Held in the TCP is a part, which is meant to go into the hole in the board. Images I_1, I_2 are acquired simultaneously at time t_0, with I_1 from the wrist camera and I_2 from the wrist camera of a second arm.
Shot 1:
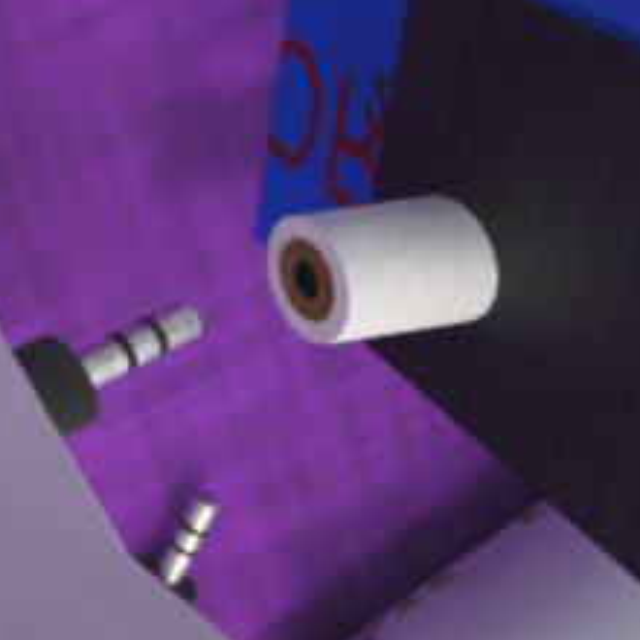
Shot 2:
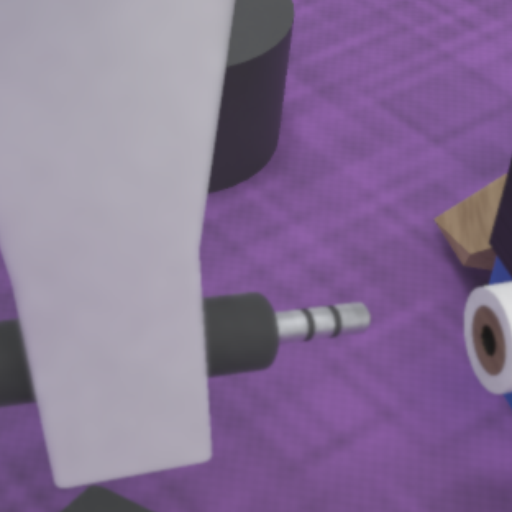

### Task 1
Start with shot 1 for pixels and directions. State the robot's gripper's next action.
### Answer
Tilt the part's rear end 15° toward the top of the picture and 4° to the far side, pivoting on its tip. Shift the part 1.6 mm toward the top of the picture and 5.3 mm to the far side. Then guide it straight in.
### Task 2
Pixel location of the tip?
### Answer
(191, 315)
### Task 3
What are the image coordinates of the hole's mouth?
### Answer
(306, 279)
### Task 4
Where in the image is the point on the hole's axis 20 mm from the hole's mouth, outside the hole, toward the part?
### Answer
(112, 309)
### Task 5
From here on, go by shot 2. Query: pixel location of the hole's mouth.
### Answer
(488, 340)
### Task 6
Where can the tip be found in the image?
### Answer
(363, 317)
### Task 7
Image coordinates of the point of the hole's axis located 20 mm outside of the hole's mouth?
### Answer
(323, 369)
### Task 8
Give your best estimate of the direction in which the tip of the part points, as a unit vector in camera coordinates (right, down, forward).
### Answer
[0.90, -0.11, 0.43]
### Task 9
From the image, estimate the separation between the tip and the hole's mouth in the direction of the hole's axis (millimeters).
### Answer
15.3
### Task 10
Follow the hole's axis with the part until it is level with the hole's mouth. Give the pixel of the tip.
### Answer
(490, 295)
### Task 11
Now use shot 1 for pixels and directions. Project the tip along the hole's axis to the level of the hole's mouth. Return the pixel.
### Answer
(344, 291)
